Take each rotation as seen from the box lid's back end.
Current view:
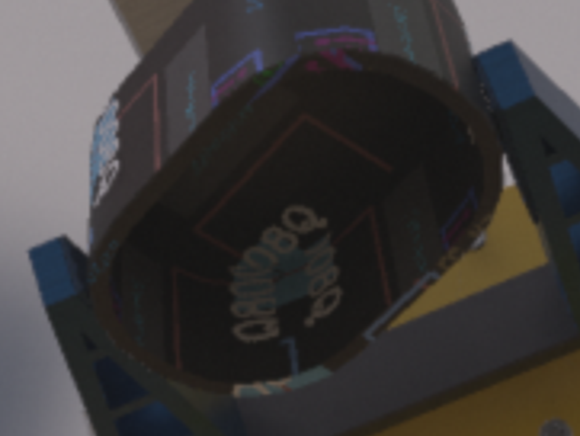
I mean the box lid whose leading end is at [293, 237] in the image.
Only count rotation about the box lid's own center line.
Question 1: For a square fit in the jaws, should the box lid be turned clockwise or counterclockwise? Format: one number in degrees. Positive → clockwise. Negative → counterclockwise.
-29
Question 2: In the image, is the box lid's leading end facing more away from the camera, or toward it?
Toward
